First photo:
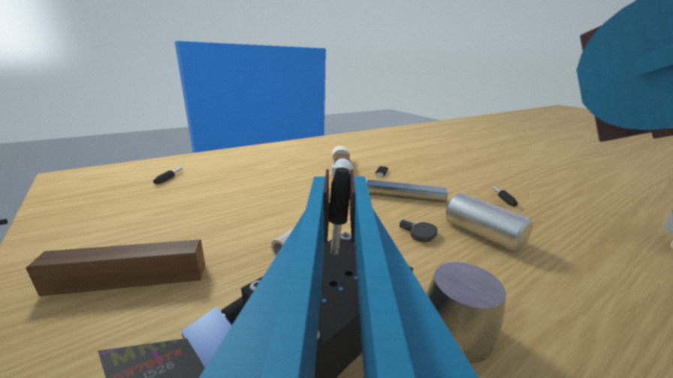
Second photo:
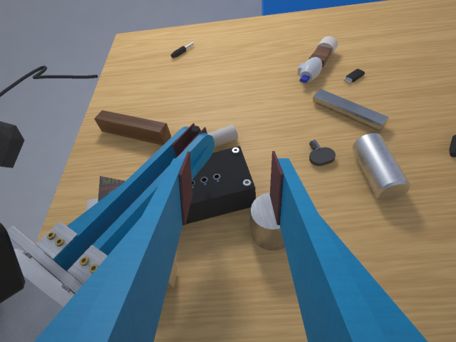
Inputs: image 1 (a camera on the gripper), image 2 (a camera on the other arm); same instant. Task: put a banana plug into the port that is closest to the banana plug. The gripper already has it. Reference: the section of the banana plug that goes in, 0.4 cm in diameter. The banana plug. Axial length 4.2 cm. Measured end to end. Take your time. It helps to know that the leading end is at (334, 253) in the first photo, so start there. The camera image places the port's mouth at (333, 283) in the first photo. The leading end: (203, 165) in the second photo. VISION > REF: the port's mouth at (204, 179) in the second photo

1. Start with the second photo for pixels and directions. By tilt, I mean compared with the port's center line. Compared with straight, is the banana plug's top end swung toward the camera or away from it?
The top end is swung toward the camera.
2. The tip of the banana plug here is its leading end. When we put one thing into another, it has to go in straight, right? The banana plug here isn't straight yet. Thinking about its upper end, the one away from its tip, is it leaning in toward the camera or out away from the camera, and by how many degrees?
In toward the camera, 2 degrees.
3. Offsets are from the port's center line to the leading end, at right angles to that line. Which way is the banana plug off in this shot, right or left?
It's off to the right.
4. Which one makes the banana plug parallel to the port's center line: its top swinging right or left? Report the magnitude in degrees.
left, 2°
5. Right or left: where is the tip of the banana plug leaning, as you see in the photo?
left
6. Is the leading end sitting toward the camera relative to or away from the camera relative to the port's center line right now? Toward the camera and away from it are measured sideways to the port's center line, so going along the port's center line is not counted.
away
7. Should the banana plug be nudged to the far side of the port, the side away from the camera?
No
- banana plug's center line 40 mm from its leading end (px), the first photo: (342, 174)
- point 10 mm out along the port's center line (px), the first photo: (334, 267)
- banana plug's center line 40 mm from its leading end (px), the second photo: (196, 130)
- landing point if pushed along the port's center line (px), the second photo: (206, 177)
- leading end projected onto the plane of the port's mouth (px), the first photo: (333, 279)
